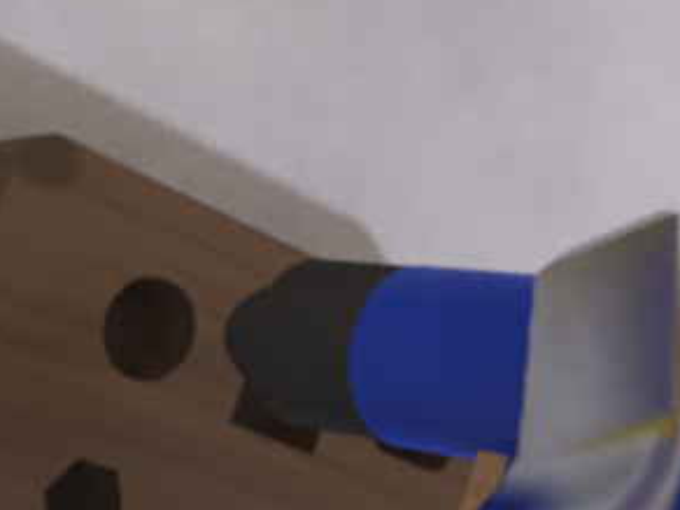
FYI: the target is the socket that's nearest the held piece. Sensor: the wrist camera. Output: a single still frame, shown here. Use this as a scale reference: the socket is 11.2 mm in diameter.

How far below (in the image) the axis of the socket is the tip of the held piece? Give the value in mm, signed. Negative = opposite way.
+0.1
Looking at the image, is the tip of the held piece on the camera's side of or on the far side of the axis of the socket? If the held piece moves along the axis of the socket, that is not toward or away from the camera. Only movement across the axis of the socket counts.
far side
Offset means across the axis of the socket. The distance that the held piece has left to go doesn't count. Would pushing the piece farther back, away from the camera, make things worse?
Yes
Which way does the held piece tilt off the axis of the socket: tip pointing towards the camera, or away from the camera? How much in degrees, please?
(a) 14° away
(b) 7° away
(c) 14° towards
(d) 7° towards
d
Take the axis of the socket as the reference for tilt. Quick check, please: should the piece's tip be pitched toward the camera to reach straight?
No
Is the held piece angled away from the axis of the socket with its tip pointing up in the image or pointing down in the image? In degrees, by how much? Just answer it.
up, 3°
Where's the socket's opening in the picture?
(150, 328)
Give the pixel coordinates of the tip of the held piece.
(251, 333)
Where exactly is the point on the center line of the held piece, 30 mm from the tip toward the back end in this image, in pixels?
(465, 361)
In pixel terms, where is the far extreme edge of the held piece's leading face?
(278, 334)
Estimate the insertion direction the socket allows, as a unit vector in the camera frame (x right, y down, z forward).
[-0.68, 0.14, 0.72]
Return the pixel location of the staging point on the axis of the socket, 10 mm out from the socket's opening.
(198, 330)
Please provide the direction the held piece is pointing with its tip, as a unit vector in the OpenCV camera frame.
[-0.76, 0.06, 0.64]
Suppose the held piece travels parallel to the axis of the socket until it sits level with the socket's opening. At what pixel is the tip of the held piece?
(169, 330)
